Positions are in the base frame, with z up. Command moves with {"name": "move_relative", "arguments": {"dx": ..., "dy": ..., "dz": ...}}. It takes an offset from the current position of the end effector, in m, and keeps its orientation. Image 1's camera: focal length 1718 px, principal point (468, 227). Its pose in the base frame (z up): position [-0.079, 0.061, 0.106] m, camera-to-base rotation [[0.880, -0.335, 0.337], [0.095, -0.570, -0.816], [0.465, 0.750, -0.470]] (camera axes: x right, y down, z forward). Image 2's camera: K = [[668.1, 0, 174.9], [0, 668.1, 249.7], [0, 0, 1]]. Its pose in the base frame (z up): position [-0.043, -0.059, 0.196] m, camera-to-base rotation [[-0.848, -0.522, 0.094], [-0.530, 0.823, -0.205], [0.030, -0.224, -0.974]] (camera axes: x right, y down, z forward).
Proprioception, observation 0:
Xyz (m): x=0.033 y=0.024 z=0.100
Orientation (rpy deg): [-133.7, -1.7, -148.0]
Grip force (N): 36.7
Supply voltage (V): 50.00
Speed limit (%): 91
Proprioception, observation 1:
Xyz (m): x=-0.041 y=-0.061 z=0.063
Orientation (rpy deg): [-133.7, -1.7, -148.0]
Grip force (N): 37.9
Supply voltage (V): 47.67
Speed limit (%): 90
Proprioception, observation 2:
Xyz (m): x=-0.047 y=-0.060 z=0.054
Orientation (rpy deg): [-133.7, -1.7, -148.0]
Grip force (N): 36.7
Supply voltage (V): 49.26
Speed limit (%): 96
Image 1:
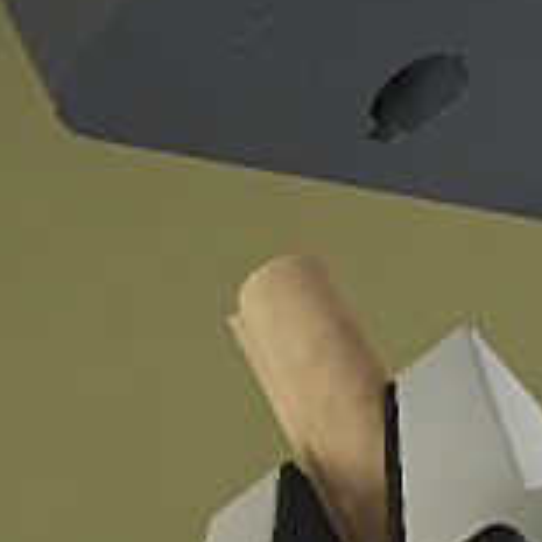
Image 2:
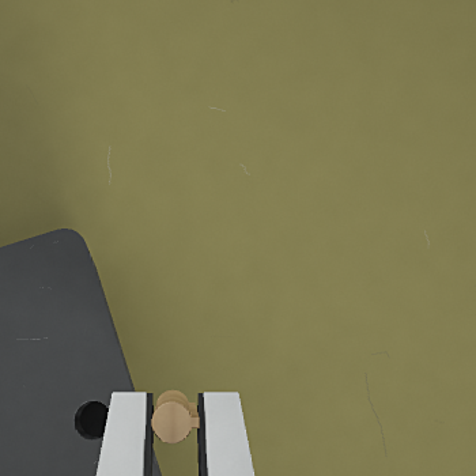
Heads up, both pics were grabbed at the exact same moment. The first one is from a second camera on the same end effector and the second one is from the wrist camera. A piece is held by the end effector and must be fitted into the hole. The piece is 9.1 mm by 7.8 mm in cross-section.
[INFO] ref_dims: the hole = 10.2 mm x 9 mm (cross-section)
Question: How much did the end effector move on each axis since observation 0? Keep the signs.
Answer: x=-0.080 y=-0.084 z=-0.046

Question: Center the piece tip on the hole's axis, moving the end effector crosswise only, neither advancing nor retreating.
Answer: {"name": "move_relative", "arguments": {"dx": 0.014, "dy": 0.013, "dz": 0.000}}
